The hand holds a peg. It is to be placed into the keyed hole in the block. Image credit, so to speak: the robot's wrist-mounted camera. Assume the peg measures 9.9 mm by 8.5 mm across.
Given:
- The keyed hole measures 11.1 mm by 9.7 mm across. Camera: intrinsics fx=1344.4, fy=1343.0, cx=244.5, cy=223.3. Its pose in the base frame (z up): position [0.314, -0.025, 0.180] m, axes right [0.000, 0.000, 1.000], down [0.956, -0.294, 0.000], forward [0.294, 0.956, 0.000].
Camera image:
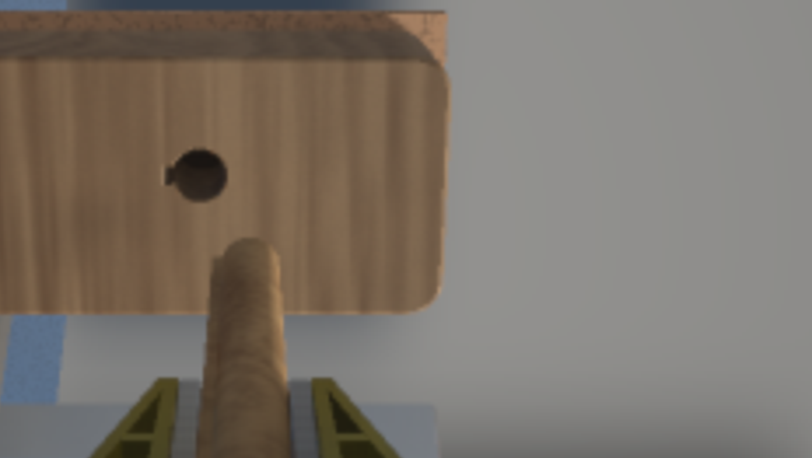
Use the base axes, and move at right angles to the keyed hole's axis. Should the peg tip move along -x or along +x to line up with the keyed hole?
-x
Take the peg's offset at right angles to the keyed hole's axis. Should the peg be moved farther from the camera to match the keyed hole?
No
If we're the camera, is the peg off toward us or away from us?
away from us
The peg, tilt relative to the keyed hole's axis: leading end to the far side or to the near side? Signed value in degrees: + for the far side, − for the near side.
0
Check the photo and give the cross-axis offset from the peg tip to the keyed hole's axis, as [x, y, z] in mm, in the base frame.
[-2.5, 0.0, -8.9]
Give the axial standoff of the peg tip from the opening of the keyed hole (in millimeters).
41.1
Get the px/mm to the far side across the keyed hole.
5.4
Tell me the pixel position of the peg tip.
(250, 263)
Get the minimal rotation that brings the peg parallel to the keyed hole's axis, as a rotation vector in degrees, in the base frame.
[0, 0, 0]
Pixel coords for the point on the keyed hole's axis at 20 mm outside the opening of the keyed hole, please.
(195, 207)
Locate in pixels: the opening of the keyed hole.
(199, 175)
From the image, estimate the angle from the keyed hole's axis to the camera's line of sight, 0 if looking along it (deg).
15
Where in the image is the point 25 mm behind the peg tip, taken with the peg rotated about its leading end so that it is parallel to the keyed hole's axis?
(250, 325)
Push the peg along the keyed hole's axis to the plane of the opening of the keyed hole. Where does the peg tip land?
(249, 189)
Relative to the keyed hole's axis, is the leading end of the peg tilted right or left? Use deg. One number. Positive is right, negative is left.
0
